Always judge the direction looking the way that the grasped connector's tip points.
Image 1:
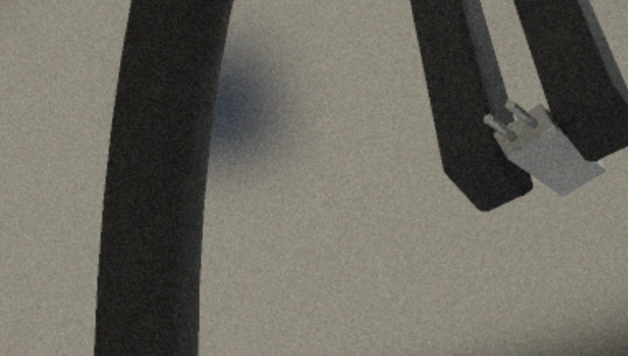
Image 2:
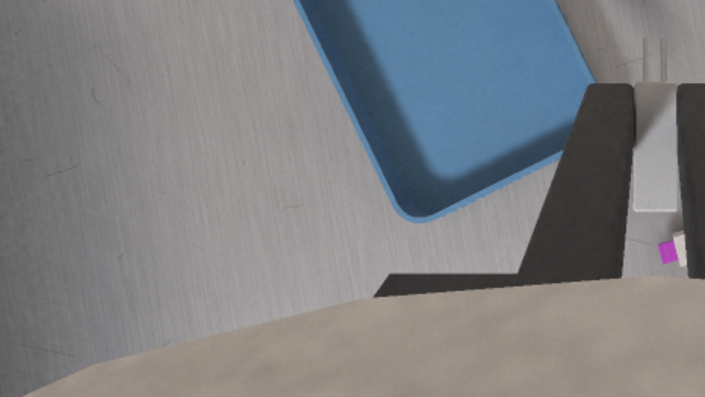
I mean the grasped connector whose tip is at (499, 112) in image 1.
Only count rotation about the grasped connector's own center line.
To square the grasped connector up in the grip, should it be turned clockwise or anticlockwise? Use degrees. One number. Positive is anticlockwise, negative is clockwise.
6.8

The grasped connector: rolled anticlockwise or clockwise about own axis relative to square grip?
Clockwise

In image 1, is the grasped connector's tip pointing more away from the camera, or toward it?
Toward
